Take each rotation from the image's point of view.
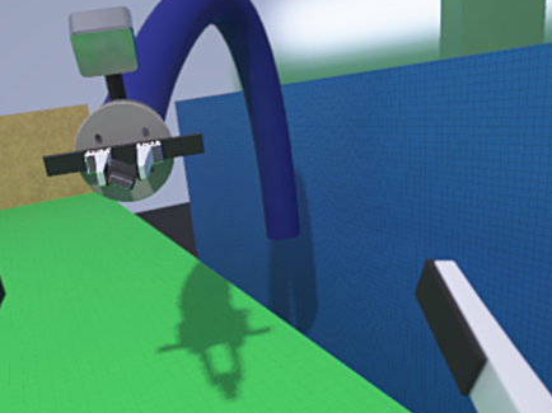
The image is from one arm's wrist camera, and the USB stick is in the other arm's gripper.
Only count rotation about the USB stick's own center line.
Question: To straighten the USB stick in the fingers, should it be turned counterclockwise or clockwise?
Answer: Counterclockwise

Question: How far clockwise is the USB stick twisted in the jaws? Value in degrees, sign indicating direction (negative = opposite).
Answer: 28

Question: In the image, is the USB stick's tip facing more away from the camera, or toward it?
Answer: Toward
